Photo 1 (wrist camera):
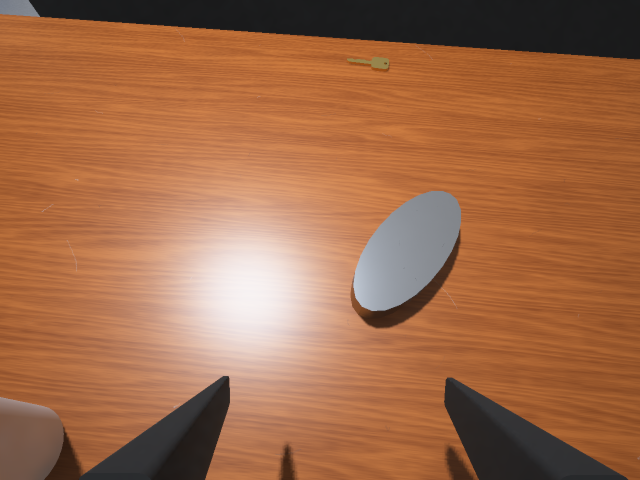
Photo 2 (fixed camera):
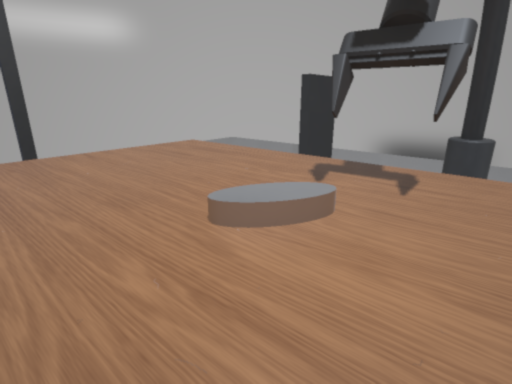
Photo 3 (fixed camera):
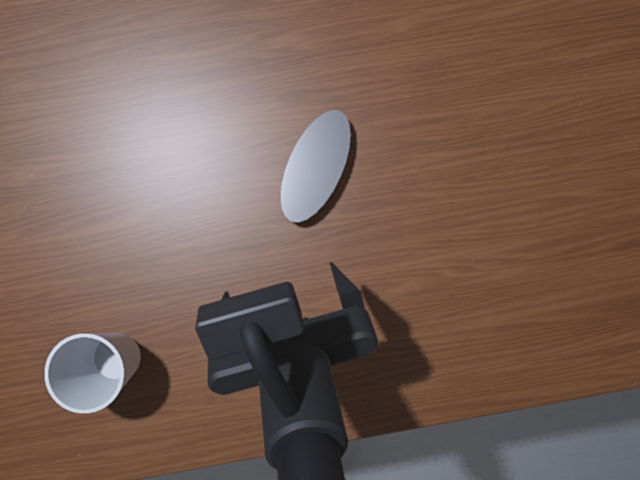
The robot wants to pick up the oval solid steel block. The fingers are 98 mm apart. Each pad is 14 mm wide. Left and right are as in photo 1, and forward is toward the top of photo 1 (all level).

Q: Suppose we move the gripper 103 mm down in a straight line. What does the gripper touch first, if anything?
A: The table
